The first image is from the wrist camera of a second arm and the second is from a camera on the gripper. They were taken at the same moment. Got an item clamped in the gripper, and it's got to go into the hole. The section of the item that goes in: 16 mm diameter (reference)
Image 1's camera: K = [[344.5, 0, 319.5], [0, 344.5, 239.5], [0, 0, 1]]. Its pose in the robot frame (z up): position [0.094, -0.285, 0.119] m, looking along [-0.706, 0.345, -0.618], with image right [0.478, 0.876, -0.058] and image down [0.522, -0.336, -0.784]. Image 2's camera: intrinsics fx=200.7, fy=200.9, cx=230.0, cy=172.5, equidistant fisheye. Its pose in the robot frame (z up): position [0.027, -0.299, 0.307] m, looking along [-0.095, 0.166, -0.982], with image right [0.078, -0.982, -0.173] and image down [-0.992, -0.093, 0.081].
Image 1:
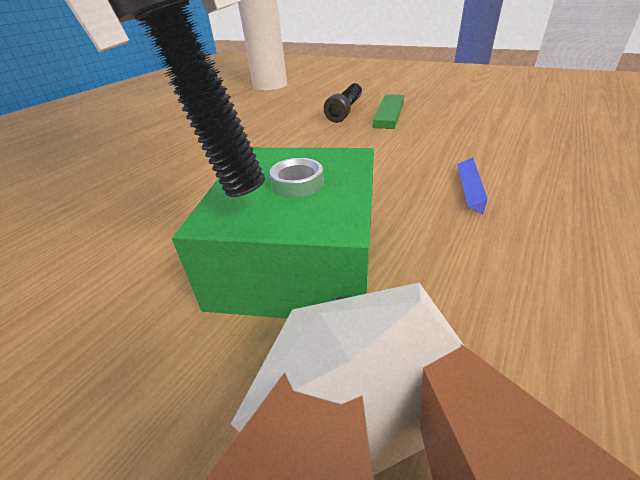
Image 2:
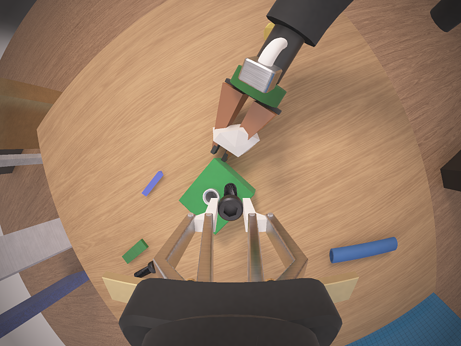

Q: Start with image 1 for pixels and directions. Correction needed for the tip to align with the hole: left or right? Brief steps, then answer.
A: Tip at (245, 186), hole at (295, 169)
Gap along the axis ≈ 8.0 mm
Pushed straight in, it lands at (249, 204)
Its miss has a component of 50.8 px left
Scale that way ≈ 2.47 px/mm
Offset = 50.8 / 2.47 = 20.6 mm
Answer: right
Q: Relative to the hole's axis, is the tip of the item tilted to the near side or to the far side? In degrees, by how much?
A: near side, 5 deg
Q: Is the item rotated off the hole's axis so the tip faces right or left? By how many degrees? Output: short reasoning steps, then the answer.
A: Tip at (245, 186)
50 mm back along its center line: (173, 32)
If it were straight, that would be at (210, 24)
The difference has a component of 40.6 px left
At about 3.7 px/mm, that's 40.6 / 3.7 = 11.0 mm
Its back end leans asin(11.0 / 50) = 13° that way, so its tip points right
Answer: right, 13 deg
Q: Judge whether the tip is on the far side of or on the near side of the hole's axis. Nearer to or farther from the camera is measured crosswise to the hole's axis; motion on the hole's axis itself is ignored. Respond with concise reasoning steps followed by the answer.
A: Image 1: tip at (245, 186), hole at (295, 169)
Image 2: tip at (230, 188), hole at (210, 197)
Let g be the gap along the axis, d the offset away from image 1's camera, and s the offset to the right in image 1
s ≈ -20.6 mm
In image 1 it looks -4.3 mm out along the axis: 0.9 g + 0.44 d + 0.03 s = -4.3
In image 2 it looks -26.9 mm out along the axis: 0.33 g + 0.82 d + 0.47 s = -26.9
Solving: g = 7.7 mm, d = -24.1 mm
Answer: near side
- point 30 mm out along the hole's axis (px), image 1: (287, 97)
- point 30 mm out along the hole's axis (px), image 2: (204, 202)
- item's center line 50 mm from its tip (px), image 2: (230, 203)
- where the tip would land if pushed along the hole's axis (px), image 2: (231, 187)
